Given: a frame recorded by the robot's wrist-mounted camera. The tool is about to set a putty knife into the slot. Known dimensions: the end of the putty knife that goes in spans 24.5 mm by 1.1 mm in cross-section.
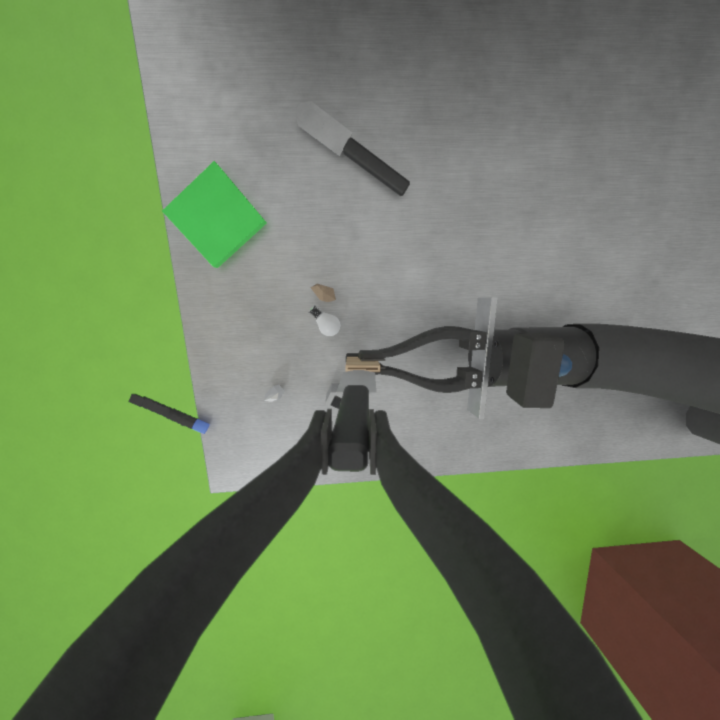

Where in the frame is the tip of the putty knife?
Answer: (359, 370)

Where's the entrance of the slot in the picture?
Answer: (362, 368)

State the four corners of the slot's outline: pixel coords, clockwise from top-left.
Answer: (347, 367), (377, 367), (377, 369), (347, 369)

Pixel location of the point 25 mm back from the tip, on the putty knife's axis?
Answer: (358, 379)

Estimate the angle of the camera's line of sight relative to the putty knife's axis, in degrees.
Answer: 15

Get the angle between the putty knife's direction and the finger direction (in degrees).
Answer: 2

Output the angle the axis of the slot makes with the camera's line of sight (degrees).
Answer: 14

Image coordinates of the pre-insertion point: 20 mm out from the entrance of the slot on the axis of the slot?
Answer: (363, 374)

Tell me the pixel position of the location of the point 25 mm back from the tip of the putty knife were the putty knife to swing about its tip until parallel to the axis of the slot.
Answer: (359, 379)

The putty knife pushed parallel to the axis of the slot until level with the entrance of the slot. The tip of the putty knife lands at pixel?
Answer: (359, 367)

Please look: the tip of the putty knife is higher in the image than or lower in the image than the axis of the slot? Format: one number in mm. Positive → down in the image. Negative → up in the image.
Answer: -1.1

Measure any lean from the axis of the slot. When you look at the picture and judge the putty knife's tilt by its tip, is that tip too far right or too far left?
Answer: The tip is too far right.

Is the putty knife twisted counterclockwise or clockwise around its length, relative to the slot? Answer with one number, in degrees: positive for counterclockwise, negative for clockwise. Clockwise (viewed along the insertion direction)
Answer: 0

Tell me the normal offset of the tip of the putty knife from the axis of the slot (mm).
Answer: 2.9
